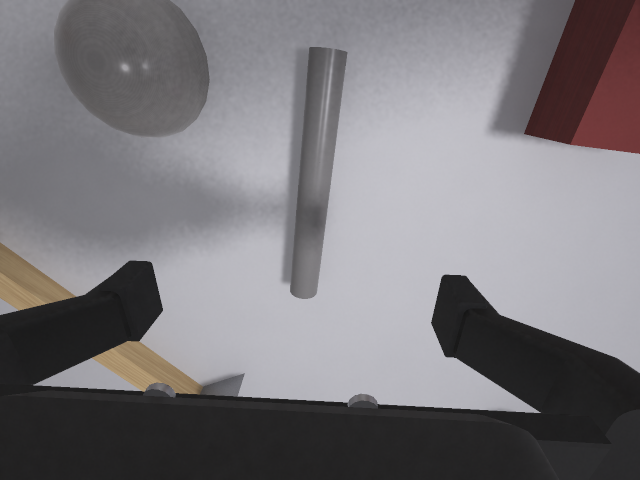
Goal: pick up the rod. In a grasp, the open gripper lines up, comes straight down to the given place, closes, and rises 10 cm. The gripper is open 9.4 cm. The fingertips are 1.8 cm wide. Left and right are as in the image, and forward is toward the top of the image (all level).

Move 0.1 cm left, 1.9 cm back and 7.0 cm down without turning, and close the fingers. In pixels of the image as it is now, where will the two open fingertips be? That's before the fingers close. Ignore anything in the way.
(227, 244) and (392, 252)

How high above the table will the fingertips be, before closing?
2.5 cm

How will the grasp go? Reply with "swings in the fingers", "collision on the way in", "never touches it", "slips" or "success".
never touches it

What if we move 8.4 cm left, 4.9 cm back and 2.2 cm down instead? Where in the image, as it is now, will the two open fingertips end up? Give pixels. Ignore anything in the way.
(32, 341) and (225, 351)

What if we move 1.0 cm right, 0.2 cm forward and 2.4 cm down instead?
(210, 249) and (443, 260)

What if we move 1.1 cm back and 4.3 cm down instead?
(208, 256) and (405, 264)

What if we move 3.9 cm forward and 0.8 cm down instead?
(143, 168) and (448, 179)

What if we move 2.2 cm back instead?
(171, 335) and (426, 348)

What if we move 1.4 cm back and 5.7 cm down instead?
(219, 247) and (399, 255)

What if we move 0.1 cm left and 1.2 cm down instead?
(171, 268) and (422, 279)
